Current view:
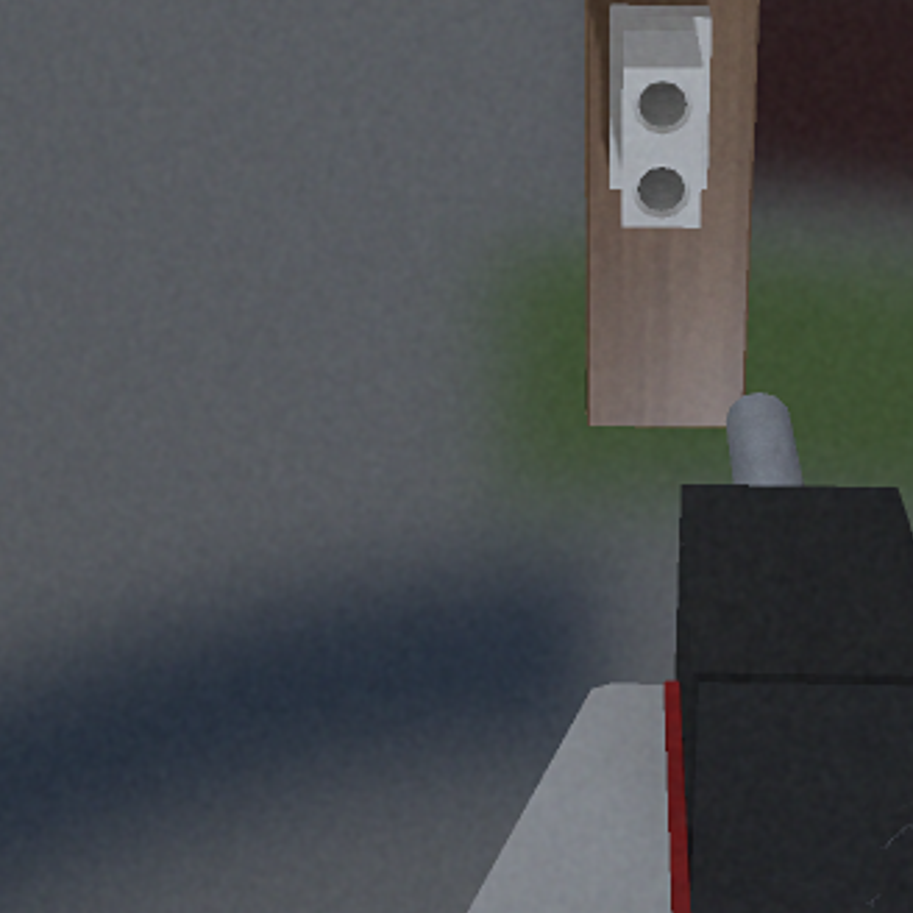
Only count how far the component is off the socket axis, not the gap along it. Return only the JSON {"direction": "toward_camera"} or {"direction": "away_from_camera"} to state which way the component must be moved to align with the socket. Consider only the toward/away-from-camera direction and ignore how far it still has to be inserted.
{"direction": "away_from_camera"}
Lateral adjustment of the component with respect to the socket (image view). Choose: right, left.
Left
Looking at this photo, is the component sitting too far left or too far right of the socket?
It's sitting too far right.
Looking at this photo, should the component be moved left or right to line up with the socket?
It should be moved left.
